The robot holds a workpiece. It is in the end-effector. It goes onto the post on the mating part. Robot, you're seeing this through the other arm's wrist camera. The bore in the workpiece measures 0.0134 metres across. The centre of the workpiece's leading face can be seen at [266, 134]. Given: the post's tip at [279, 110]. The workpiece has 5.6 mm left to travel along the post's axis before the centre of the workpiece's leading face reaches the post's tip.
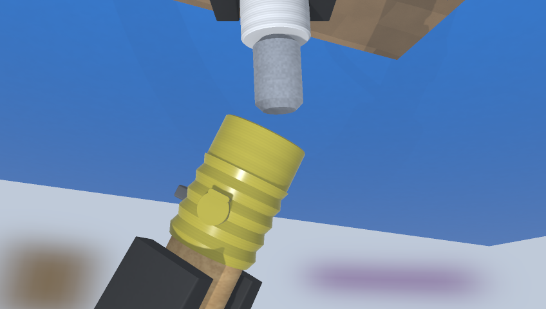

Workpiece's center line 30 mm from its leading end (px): [213, 239]
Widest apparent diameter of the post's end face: 33 px
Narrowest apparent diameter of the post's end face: 7 px
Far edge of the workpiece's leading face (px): [267, 140]
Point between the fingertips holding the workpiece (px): [204, 261]
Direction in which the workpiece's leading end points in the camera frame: [0.44, -0.89, 0.08]
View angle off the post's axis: 77 degrees
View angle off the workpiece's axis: 83 degrees
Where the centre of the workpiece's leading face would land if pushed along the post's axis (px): [265, 113]

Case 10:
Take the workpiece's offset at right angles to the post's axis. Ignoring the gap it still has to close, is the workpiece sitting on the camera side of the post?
No

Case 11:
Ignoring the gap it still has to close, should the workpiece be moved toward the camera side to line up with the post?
Yes

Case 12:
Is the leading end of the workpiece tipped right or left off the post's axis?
Right

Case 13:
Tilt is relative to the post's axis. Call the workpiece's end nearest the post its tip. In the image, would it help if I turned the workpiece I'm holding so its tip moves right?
No

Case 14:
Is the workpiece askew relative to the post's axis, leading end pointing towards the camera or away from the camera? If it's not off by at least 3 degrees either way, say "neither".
neither
